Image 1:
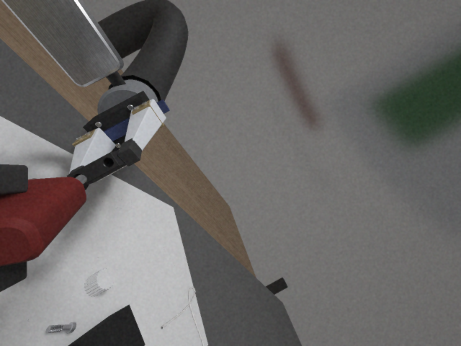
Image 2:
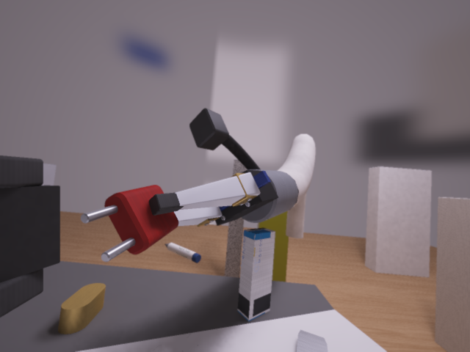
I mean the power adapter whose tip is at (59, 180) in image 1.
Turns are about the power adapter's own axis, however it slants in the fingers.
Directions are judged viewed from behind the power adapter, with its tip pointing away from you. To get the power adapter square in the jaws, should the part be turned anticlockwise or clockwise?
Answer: clockwise

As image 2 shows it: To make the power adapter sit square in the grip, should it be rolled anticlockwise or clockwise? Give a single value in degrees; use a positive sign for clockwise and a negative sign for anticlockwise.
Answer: -5.3
